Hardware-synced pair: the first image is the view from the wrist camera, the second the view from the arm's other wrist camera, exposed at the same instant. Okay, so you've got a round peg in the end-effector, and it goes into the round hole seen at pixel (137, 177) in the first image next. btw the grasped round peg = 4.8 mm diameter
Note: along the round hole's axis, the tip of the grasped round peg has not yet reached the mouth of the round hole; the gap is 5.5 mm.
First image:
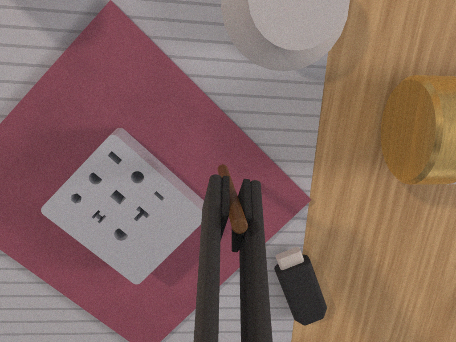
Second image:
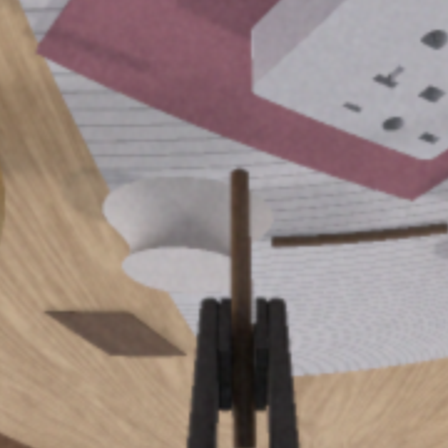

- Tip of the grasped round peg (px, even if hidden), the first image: [222, 169]
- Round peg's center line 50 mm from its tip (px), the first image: [232, 203]
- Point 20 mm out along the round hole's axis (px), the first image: [131, 191]
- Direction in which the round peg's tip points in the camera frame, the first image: [-0.09, -0.24, 0.97]
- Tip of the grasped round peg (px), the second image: [239, 171]
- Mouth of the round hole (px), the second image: [393, 124]
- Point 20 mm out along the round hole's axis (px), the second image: [406, 190]
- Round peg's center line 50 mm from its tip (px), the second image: [242, 358]
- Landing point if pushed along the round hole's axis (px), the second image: [239, 154]
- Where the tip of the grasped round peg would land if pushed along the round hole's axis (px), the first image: [221, 166]
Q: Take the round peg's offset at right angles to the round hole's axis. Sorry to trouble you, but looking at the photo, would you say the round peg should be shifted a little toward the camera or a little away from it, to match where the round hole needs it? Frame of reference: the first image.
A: away
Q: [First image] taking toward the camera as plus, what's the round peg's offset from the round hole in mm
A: +9 mm
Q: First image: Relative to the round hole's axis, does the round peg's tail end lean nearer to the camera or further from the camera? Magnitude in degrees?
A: Nearer, 2 degrees
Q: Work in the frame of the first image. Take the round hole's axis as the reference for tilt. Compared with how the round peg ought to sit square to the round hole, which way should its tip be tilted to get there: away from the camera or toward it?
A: Toward it
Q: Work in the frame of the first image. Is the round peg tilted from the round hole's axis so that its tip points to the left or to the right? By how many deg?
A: Right, 1 degree
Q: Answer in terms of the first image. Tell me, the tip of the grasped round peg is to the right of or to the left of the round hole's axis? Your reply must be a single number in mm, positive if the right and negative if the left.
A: 39
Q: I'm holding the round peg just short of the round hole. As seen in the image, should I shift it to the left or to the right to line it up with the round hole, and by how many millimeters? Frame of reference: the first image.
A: To the left, 39 mm
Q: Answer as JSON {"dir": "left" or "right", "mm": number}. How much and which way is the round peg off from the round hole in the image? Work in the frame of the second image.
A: {"dir": "left", "mm": 40}
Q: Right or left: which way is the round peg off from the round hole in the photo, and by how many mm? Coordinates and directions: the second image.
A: Left, 40 mm
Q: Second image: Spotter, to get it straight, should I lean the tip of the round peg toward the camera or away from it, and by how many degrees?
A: Away from the camera, 2°
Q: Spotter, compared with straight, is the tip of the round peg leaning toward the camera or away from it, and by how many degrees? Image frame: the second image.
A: Toward the camera, 2°
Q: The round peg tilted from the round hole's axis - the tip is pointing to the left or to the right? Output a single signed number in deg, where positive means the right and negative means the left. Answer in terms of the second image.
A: -1
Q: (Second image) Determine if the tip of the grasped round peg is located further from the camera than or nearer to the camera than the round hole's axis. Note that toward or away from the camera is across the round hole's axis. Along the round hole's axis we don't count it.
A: Further
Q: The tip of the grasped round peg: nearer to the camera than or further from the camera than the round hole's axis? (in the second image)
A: Further
